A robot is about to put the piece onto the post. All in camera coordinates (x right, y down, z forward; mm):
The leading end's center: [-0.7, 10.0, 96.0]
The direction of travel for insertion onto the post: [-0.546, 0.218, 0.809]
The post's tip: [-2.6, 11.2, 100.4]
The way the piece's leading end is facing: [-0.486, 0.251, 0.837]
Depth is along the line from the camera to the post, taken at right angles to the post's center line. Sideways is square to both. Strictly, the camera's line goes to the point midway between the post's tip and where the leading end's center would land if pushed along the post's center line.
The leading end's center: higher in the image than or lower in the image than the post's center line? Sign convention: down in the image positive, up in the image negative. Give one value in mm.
0

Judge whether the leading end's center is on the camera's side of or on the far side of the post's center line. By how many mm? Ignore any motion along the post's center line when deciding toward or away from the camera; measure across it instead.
1 mm to the camera's side

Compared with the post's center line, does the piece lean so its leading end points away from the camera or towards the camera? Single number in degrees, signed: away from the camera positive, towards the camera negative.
3

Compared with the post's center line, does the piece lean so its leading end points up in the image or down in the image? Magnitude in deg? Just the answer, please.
3° down
